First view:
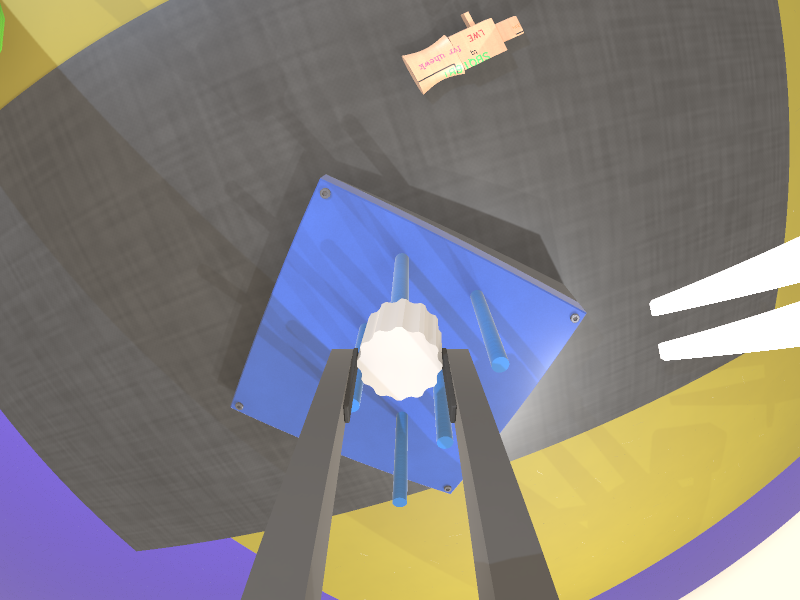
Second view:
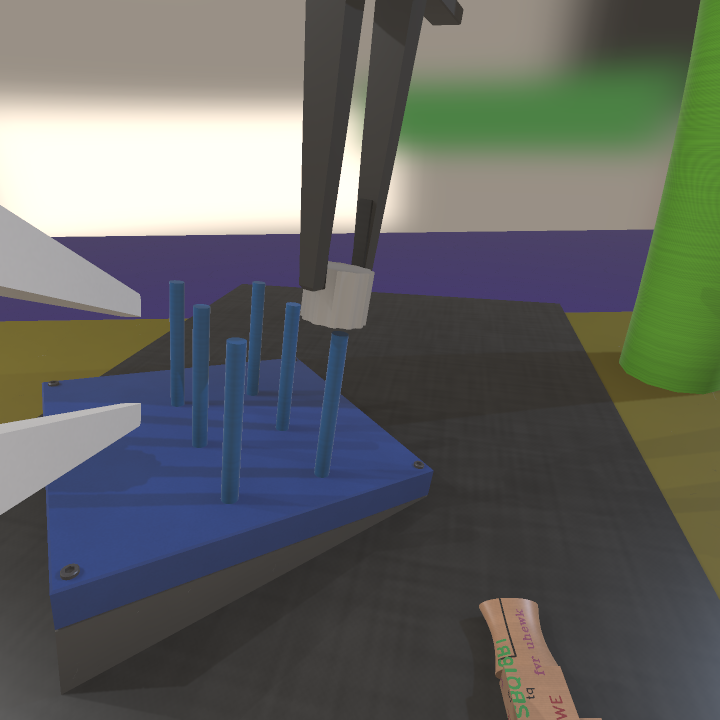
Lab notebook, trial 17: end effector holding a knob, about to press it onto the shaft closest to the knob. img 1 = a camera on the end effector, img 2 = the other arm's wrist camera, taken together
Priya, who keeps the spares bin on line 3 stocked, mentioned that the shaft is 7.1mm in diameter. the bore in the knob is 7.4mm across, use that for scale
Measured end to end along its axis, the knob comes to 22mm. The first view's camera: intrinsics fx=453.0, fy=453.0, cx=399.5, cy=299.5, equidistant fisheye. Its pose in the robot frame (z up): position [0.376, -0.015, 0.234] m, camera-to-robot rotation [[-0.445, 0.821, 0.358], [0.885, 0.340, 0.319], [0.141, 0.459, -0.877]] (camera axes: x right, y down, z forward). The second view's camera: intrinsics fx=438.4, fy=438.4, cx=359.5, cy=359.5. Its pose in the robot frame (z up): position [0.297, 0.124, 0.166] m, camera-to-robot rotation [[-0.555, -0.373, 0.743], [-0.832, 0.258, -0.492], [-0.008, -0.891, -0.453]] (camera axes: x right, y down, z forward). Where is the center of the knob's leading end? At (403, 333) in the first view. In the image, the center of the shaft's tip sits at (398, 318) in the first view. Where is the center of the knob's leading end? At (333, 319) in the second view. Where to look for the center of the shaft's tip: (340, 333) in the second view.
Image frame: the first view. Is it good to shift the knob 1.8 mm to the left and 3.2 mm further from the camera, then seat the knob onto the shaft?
No. That move goes the wrong way. Swing the knob's rear end 3 deg to the right, pivoting on its leading end. Move the knob 1.8 mm to the left and 3.2 mm nearer to the camera. Then slide it straight on.
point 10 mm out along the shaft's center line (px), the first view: (398, 331)
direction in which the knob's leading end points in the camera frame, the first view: [0.07, -0.39, 0.92]
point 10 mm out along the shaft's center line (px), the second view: (343, 310)
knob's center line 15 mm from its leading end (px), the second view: (338, 283)
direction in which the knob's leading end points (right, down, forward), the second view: [-0.16, 0.93, 0.32]
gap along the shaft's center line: 5.5 mm
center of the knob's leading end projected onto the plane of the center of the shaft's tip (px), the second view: (331, 332)
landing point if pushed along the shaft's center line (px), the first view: (403, 326)
